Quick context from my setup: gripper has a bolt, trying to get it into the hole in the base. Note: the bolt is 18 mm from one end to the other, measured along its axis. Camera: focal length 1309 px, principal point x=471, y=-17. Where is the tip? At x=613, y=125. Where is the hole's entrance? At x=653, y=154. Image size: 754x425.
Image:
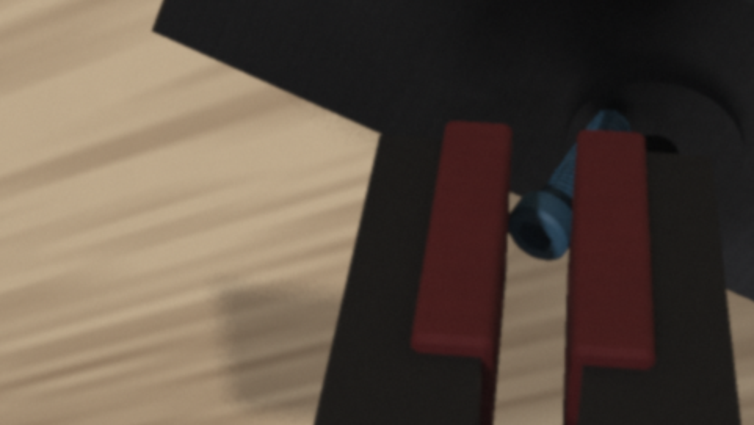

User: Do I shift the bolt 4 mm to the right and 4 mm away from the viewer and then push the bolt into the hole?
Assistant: No. Swing the bolt's rear end 20° to the right, pivoting on its tip. Then make that move, and guide it straight in.
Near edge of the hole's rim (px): x=655, y=134
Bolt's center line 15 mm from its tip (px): x=547, y=218
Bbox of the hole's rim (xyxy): [628, 134, 678, 173]
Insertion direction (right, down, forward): [0.16, -0.53, 0.83]
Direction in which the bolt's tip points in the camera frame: [0.48, -0.49, 0.73]
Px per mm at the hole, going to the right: 9.9
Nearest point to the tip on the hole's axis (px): x=653, y=159
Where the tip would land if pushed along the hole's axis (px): x=613, y=120
